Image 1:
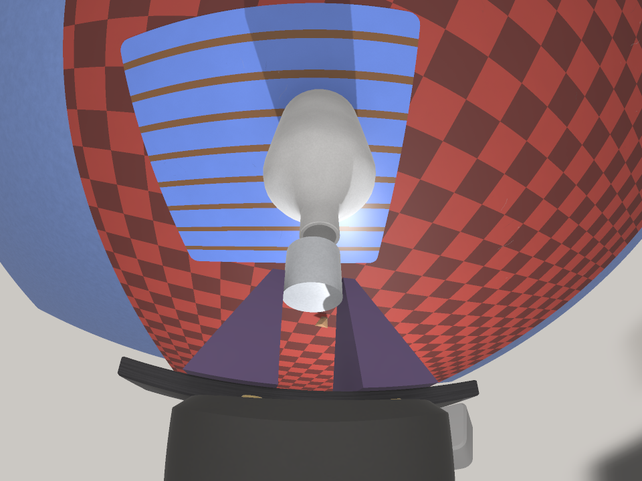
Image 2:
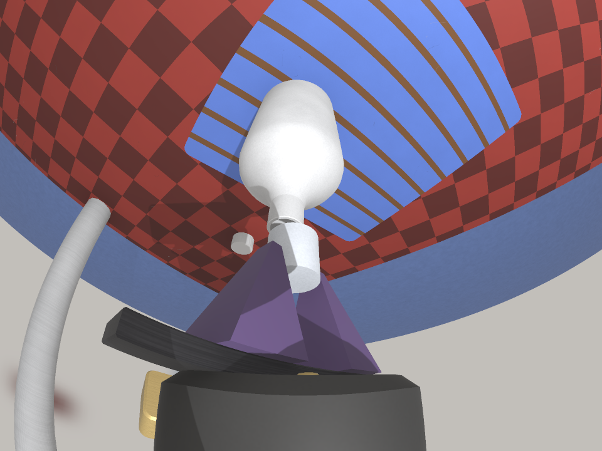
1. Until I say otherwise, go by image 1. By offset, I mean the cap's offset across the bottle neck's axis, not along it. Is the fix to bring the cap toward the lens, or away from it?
Toward the lens, 3.4 mm.
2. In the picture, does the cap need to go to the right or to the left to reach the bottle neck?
It needs to go to the right.
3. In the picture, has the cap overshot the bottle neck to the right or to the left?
It has overshot to the left.
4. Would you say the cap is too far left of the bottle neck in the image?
Yes
